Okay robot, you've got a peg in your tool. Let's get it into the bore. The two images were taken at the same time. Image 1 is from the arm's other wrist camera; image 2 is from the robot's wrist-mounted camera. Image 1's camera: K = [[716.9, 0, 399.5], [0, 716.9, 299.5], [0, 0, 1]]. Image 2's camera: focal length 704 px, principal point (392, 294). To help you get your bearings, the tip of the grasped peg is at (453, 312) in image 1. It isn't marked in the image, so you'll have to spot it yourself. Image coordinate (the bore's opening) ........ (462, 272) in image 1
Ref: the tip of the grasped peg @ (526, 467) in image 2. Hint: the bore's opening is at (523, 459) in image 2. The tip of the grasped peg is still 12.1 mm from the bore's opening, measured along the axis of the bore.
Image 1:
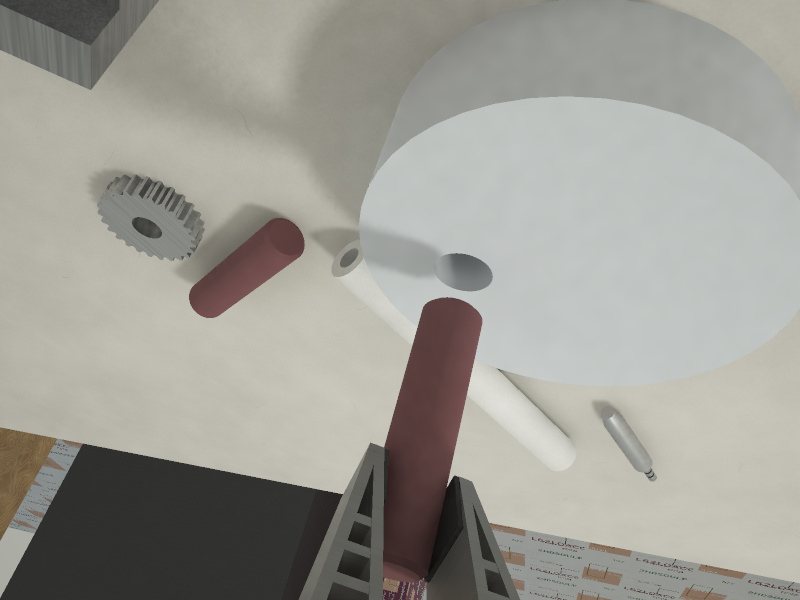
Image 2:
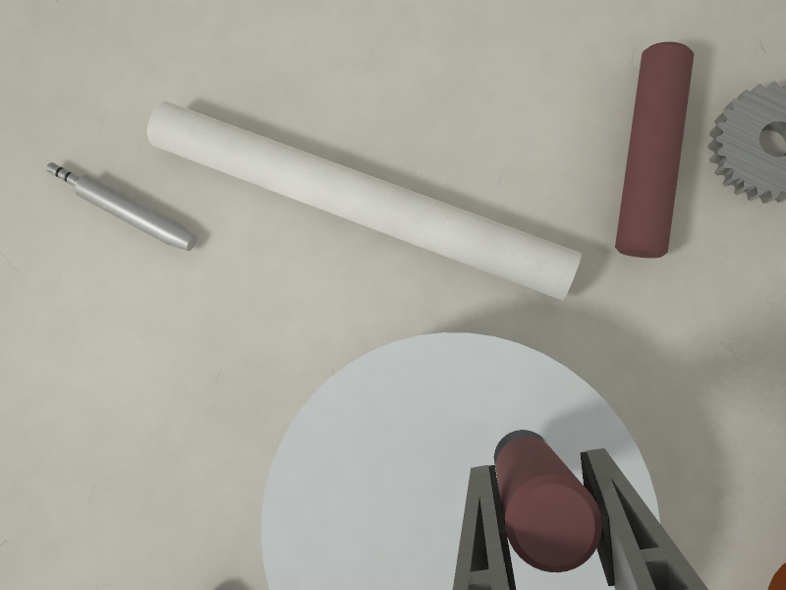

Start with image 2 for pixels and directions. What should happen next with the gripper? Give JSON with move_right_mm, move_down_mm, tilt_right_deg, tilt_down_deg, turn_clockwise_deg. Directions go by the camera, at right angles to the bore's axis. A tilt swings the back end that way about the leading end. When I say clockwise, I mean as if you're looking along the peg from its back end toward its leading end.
{"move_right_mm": 0.0, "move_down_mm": -0.1, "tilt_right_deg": 0, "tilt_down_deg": 0, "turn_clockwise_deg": 0}
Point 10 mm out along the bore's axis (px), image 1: (454, 305)
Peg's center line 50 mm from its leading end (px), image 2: (547, 510)
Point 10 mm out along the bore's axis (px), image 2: (526, 465)
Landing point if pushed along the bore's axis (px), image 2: (523, 460)
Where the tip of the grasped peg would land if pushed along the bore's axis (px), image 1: (463, 272)

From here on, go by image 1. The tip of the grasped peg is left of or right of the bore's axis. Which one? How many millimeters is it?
0 mm
